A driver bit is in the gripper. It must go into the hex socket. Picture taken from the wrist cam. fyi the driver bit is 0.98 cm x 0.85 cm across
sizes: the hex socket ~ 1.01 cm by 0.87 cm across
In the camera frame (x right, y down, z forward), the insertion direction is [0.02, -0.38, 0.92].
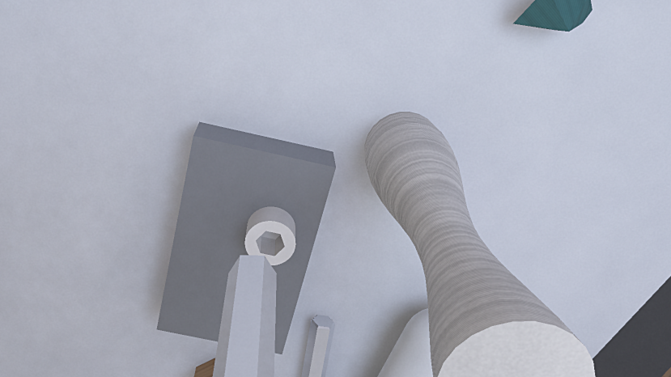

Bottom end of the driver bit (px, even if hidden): (252, 271)
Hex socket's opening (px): (270, 243)
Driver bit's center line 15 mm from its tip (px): (248, 316)
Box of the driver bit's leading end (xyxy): [233, 256, 272, 287]
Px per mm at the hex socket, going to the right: 3.0
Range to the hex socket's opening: 21.3 cm
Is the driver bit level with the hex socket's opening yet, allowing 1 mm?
No
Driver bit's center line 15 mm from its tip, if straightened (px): (248, 315)
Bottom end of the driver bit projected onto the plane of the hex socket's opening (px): (266, 143)
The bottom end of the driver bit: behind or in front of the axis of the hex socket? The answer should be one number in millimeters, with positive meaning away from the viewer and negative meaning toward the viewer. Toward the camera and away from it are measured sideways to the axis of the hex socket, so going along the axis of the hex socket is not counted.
-35.6
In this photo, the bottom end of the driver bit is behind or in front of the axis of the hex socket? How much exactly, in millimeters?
35.6 mm in front
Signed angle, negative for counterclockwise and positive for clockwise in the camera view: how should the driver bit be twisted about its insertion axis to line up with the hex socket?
13°
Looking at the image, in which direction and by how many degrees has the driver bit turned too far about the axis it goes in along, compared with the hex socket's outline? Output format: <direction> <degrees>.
counterclockwise 13
